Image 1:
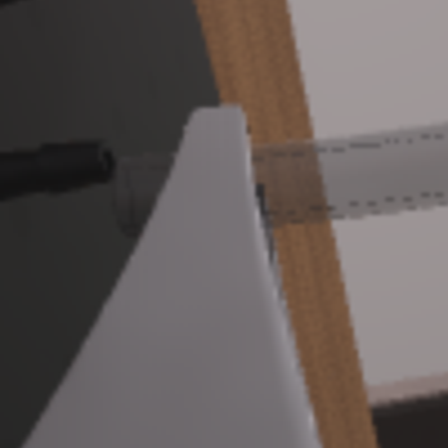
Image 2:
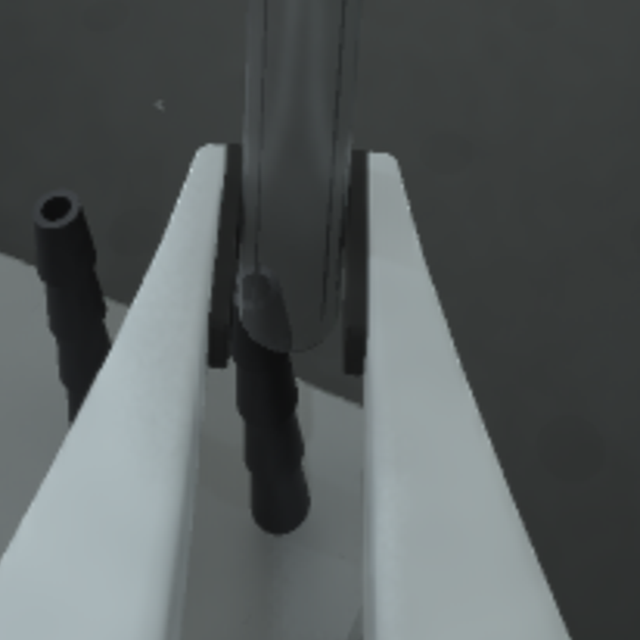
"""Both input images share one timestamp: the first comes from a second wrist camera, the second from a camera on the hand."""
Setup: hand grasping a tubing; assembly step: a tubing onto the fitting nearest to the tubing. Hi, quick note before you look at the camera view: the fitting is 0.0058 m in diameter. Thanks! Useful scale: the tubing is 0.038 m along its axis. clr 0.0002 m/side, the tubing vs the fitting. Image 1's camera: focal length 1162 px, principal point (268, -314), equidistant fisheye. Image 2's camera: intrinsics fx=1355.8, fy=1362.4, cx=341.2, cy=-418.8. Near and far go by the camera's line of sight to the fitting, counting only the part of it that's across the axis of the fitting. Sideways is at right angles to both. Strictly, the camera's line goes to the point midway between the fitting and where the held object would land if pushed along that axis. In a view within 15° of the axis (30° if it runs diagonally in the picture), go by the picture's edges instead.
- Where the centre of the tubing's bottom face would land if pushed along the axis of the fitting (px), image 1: (117, 198)
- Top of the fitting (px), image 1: (109, 160)
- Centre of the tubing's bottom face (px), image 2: (289, 308)
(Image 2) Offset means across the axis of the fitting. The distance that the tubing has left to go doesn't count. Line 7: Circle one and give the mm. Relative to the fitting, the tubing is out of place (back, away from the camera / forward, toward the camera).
Forward, toward the camera, 3.1 mm
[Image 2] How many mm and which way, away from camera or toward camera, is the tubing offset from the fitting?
3.1 mm toward the camera.
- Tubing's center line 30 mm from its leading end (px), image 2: (303, 37)
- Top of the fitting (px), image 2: (253, 287)
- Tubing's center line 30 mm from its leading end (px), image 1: (408, 168)
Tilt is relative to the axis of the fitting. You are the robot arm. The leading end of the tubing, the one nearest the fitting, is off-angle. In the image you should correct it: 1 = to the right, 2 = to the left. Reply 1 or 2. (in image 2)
1
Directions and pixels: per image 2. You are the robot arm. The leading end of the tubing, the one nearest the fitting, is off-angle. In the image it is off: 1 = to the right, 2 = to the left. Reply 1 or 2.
2
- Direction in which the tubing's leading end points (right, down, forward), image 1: [-0.99, 0.15, 0.08]
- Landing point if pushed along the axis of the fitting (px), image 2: (289, 313)
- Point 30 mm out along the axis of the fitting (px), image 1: (388, 107)
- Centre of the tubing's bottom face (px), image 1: (122, 197)
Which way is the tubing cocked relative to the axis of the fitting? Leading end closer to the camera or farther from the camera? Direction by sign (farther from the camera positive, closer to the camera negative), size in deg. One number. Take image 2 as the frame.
1
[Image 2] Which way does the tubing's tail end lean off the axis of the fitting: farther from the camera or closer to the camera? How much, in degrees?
Closer, 1°
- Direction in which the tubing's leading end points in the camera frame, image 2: [-0.05, 0.91, 0.41]
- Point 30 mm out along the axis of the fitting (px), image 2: (220, 19)
